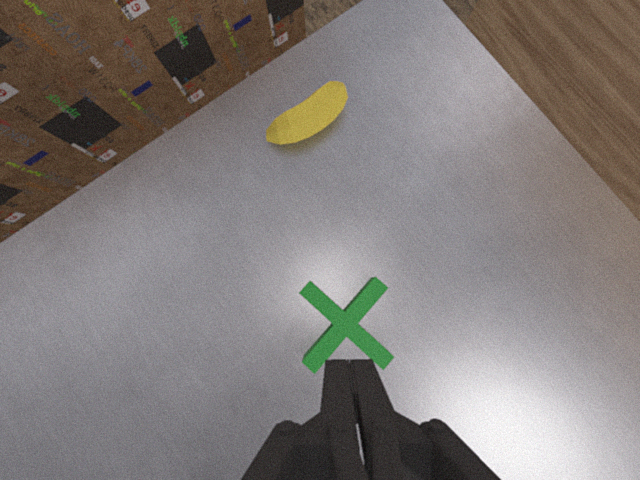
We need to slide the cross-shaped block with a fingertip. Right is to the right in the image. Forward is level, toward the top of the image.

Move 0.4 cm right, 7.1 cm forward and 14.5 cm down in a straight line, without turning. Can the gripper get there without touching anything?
Yes.
